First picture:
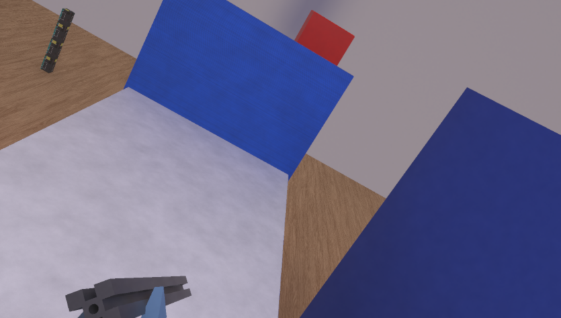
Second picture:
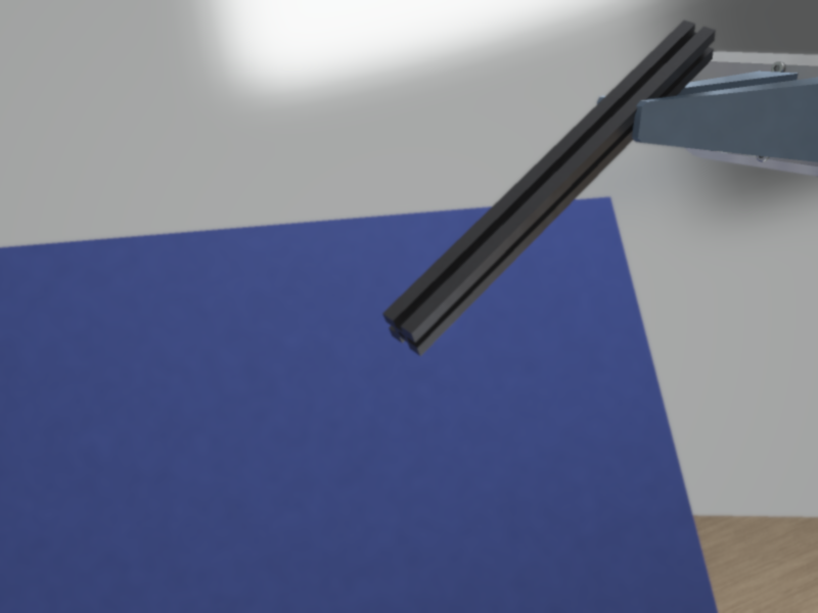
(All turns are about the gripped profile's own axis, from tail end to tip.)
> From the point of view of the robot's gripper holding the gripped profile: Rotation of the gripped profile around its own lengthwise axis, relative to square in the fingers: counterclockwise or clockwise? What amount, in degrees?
19.9° counterclockwise
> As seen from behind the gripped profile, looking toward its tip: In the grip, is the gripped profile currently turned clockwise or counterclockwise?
counterclockwise
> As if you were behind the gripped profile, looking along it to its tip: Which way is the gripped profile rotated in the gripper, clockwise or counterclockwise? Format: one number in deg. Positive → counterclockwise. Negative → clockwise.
19.9
